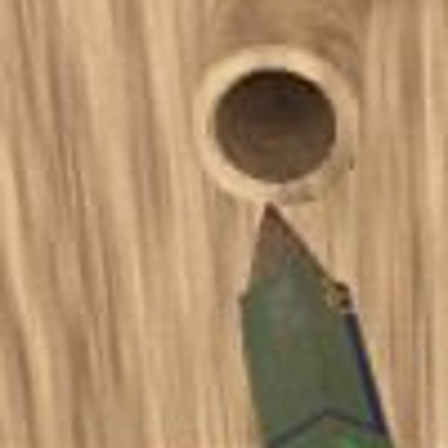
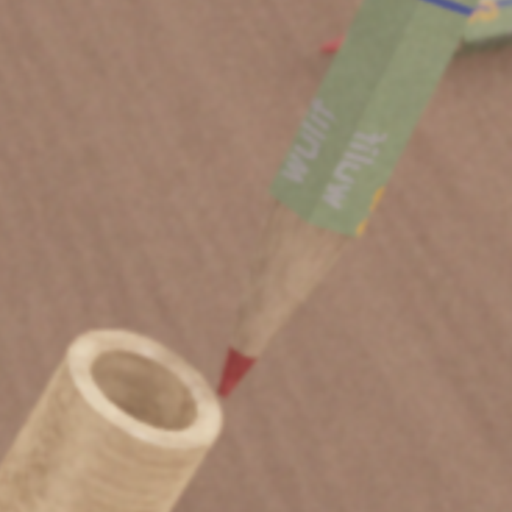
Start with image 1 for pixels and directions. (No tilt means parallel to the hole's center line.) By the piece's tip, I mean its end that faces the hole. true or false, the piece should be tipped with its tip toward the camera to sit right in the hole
true
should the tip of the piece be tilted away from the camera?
no
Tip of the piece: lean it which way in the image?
Right
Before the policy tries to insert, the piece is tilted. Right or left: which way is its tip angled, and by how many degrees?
Left, 9 degrees
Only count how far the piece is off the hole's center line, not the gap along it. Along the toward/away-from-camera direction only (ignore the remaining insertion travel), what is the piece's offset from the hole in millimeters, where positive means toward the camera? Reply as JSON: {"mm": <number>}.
{"mm": -6.6}
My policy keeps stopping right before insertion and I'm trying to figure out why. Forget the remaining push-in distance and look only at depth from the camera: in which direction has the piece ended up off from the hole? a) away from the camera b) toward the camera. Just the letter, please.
a
